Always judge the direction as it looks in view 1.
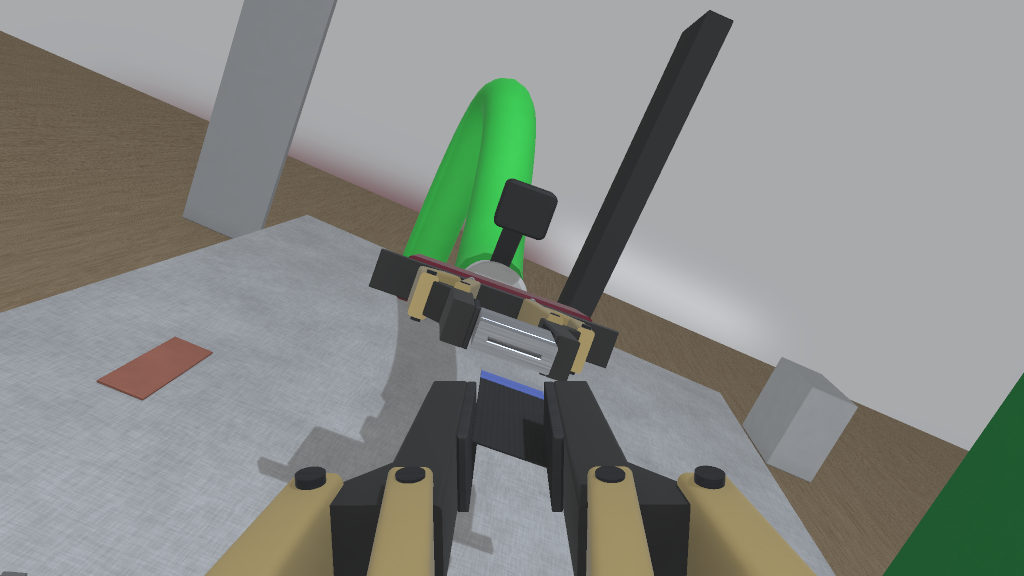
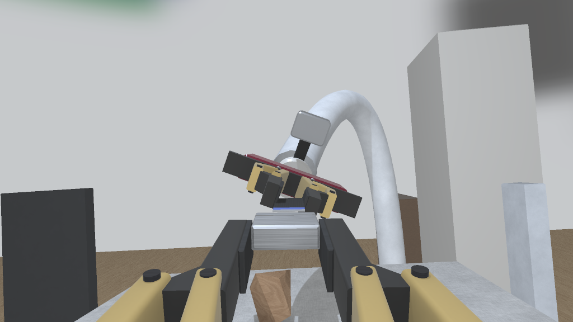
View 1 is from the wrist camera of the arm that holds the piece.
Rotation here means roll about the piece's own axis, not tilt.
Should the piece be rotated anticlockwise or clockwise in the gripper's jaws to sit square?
Anticlockwise
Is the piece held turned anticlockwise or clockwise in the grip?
Clockwise
